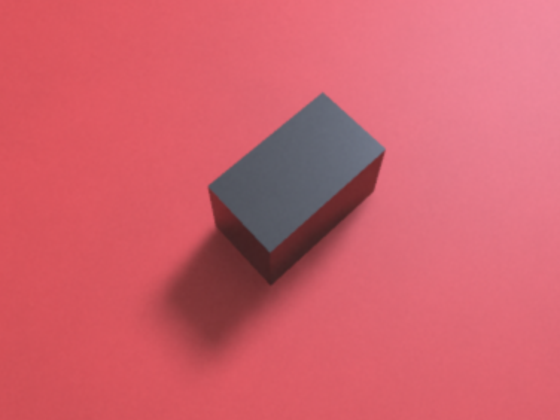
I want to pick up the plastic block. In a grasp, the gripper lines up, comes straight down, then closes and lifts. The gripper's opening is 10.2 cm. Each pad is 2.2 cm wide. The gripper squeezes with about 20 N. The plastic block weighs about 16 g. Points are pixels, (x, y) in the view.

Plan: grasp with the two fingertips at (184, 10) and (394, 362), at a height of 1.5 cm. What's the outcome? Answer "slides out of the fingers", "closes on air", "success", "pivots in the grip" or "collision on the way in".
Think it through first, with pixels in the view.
Way in: clear.
The fingers overlap it by 0.9 cm from their tips.
Width at the pads: 2.0 cm
Once gripped, the pads press on it head-on.
Weight: about 16 g
Center of mass: (296, 189), 0.2 cm horizontally from the middle of where it's gripped
The pads can hold that.
Answer: success
